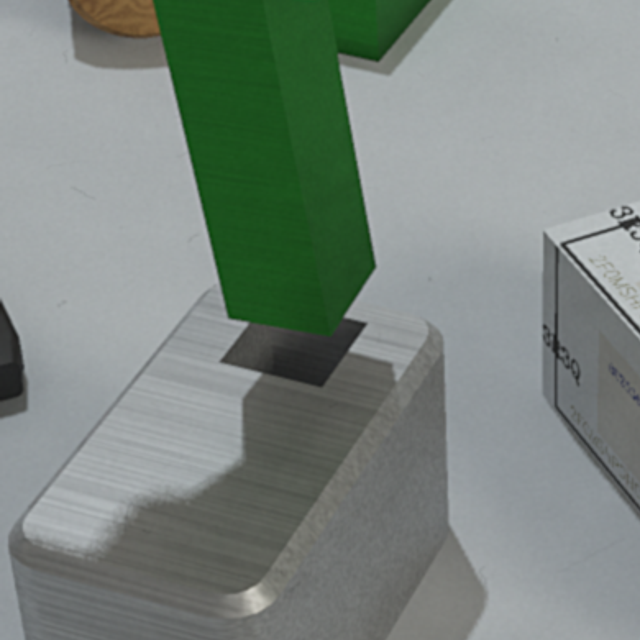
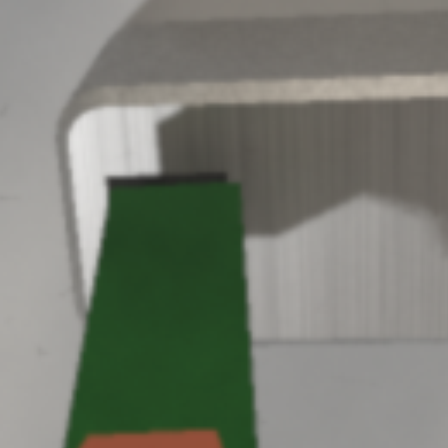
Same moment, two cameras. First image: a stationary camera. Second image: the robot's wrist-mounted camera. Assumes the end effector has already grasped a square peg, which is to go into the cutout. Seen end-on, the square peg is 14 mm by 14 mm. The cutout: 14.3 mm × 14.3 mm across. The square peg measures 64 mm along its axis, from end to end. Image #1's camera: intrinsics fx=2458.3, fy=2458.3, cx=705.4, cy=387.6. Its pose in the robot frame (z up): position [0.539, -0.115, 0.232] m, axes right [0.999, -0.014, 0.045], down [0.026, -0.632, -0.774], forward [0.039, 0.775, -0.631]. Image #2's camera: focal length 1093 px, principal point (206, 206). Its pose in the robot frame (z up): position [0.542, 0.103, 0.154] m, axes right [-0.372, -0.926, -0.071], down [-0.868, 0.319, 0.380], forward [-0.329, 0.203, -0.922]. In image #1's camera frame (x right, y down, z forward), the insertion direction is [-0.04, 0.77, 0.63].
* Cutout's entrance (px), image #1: (294, 342)
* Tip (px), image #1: (303, 292)
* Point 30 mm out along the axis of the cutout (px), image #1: (279, 147)
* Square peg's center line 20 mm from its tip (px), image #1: (275, 163)
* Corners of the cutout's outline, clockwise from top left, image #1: (268, 298), (368, 323), (322, 387), (218, 362)
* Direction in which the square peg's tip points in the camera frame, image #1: [0.05, 0.75, 0.66]
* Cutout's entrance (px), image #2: (169, 230)
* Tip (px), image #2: (179, 242)
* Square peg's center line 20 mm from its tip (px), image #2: (175, 346)
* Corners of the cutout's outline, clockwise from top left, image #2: (104, 175), (226, 172), (232, 283), (115, 285)
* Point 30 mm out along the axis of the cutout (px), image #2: (136, 358)
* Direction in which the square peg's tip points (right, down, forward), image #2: [0.00, -0.45, 0.89]
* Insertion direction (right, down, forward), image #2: [0.07, -0.38, 0.92]
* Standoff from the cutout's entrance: 10.5 mm
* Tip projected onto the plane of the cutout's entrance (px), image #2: (188, 206)
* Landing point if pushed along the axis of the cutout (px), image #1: (307, 358)
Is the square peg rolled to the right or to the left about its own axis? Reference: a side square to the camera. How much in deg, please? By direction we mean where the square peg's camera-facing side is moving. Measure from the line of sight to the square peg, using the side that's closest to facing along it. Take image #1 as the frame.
32° left
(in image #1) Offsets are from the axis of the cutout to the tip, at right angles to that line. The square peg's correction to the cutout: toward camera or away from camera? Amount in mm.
Away from camera, 3.5 mm.
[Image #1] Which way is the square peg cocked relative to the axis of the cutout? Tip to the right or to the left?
Right
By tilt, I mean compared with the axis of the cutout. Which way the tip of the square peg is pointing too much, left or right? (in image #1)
It points too much to the right.
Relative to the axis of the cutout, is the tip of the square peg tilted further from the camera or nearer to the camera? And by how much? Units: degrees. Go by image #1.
1° further
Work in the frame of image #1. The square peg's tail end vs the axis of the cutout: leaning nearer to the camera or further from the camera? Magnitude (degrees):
1° nearer
